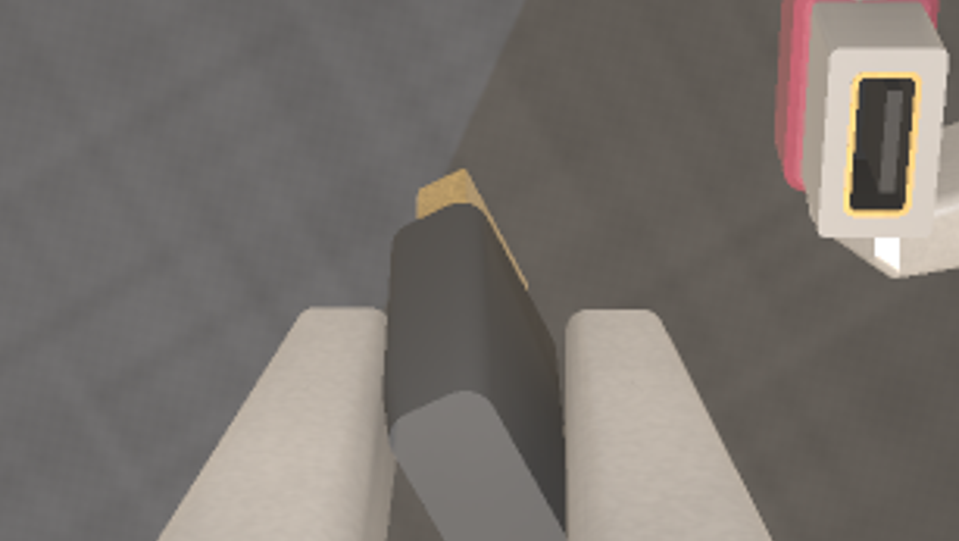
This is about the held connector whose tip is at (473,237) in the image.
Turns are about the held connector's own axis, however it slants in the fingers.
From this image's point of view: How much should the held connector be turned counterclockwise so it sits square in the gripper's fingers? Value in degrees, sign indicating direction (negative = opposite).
-26
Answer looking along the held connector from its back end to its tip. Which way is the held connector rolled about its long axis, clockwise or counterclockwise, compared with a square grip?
Counterclockwise
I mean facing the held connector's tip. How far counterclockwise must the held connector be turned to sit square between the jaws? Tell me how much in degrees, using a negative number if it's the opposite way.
26
